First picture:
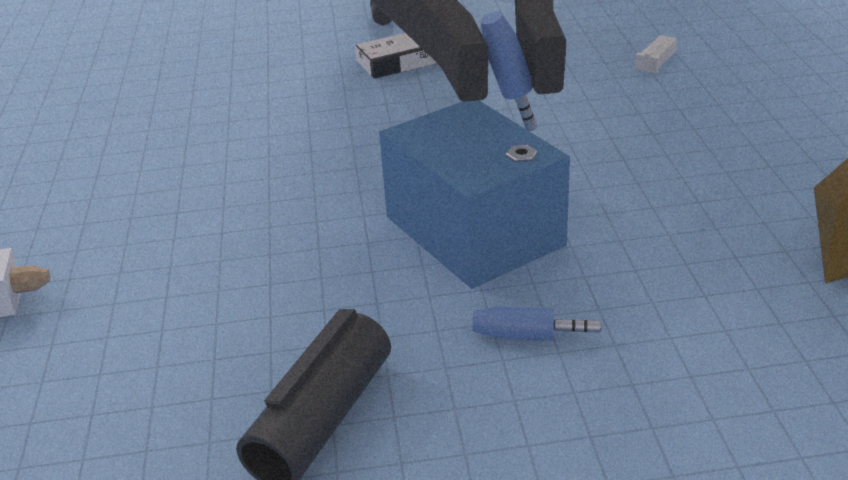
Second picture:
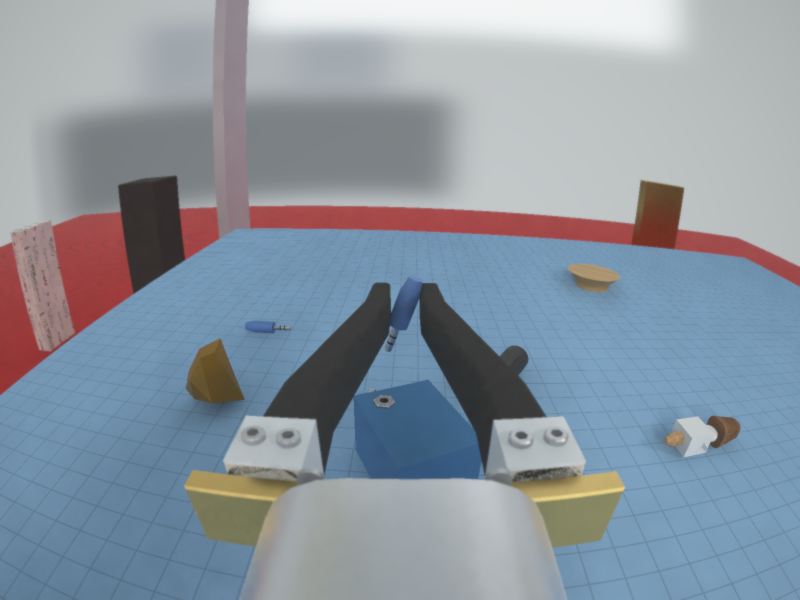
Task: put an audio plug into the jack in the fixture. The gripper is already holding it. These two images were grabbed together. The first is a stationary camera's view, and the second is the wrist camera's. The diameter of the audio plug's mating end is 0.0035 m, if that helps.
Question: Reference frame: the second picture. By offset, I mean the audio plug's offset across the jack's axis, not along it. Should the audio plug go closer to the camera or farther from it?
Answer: Closer
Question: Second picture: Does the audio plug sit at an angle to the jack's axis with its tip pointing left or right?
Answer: left
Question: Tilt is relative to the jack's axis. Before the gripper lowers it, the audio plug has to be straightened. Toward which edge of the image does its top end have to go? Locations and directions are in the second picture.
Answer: Left
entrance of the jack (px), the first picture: (521, 151)
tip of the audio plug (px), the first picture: (532, 128)
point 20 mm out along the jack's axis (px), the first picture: (521, 94)
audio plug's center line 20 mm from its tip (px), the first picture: (511, 71)
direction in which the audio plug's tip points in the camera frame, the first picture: [0.36, 0.73, 0.59]
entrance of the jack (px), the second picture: (384, 400)
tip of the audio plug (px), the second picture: (387, 350)
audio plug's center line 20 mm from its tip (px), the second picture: (402, 313)
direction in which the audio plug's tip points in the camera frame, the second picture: [-0.34, 0.88, 0.35]
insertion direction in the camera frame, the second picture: [-0.03, 0.93, 0.38]
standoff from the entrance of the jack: 17 mm
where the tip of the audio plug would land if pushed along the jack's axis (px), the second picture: (387, 381)
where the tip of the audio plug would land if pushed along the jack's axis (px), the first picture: (531, 178)
